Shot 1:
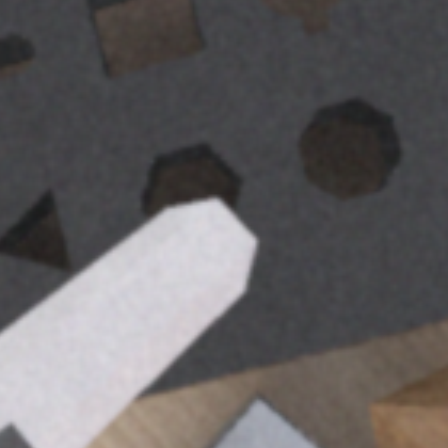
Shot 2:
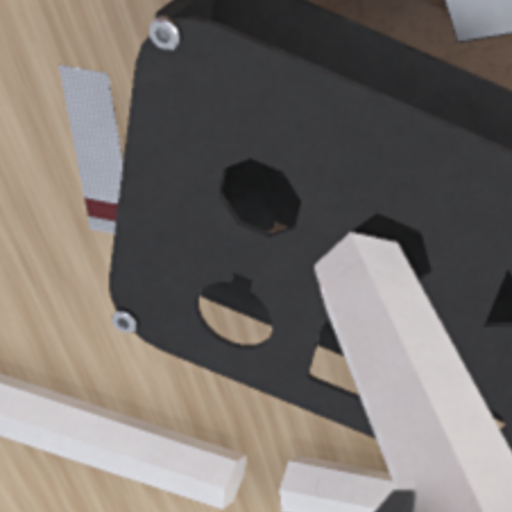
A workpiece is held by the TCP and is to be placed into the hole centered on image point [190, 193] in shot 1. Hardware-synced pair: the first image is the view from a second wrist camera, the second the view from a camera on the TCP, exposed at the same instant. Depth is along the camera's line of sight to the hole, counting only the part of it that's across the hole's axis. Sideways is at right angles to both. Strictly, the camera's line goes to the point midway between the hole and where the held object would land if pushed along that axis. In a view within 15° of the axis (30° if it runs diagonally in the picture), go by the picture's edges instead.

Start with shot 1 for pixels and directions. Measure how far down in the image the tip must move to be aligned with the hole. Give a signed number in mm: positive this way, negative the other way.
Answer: -11.7
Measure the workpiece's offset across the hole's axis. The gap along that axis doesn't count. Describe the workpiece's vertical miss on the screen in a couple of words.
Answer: Too far down
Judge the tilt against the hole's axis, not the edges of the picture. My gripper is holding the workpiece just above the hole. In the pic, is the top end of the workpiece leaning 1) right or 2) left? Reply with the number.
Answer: 2
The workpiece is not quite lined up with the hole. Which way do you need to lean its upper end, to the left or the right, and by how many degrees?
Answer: To the right, 22°
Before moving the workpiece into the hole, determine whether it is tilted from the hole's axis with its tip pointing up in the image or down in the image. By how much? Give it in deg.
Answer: 22 deg up
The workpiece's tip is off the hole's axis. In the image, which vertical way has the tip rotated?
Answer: Up
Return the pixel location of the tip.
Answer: (205, 249)
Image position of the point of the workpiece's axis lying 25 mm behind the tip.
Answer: (140, 305)
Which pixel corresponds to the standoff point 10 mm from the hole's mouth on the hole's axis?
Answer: (189, 188)
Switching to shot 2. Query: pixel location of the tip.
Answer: (361, 275)
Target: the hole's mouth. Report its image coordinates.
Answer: (389, 253)
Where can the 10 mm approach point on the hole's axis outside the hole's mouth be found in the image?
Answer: (373, 278)
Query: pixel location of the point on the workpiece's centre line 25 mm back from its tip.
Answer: (390, 338)
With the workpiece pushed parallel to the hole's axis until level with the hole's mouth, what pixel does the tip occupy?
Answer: (403, 208)
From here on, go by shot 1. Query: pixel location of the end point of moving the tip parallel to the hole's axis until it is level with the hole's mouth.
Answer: (207, 257)
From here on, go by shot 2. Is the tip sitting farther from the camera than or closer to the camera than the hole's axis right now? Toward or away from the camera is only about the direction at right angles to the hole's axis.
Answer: closer
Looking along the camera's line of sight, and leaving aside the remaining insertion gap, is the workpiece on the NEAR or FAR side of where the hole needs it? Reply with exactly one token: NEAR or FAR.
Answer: NEAR
